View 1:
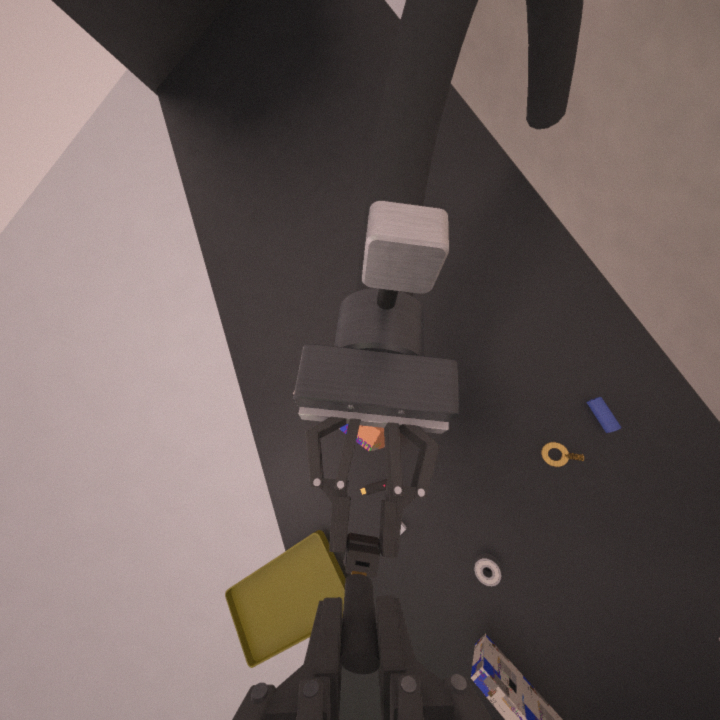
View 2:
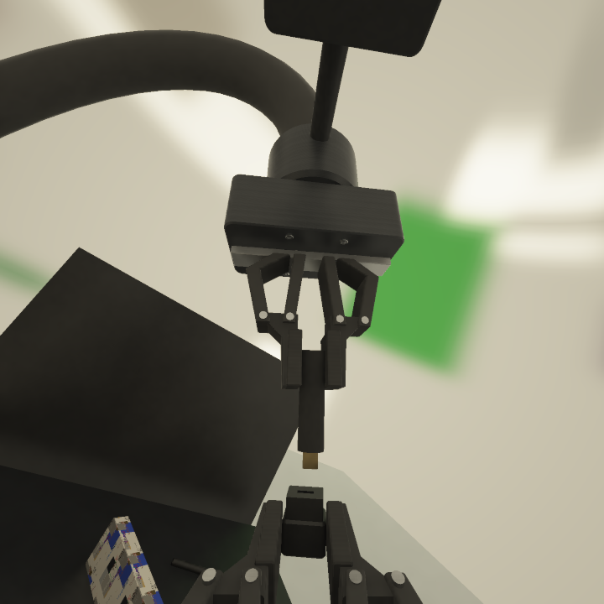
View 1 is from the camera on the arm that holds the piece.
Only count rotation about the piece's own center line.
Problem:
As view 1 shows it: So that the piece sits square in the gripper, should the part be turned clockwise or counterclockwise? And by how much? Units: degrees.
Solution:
counterclockwise, 9°
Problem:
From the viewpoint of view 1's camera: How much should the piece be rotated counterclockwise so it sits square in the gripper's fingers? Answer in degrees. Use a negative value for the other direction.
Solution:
9
